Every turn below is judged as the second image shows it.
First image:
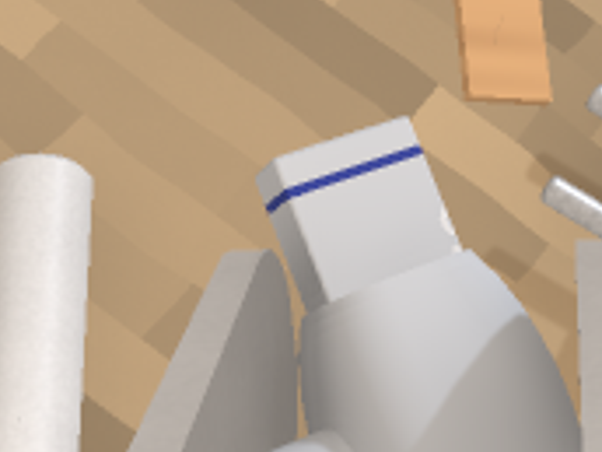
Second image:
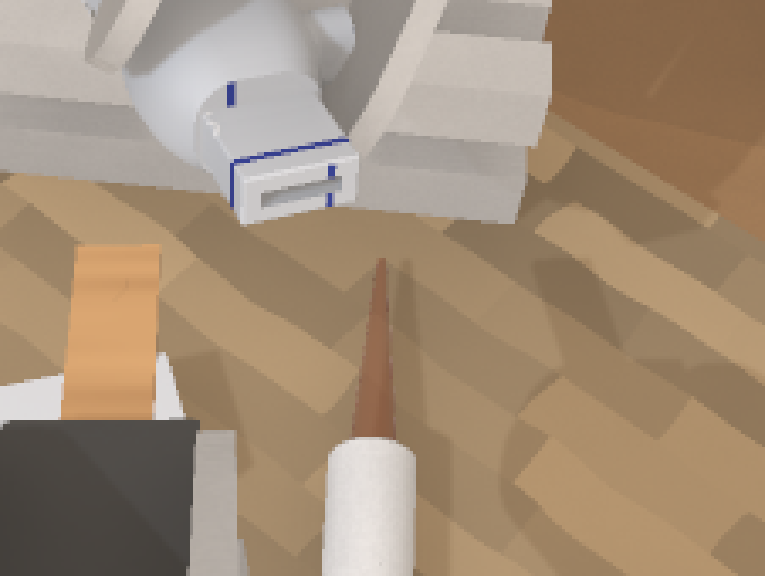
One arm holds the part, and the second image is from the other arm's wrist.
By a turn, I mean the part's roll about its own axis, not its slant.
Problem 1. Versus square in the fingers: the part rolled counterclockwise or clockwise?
counterclockwise
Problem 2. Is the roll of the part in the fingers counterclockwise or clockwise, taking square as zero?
counterclockwise
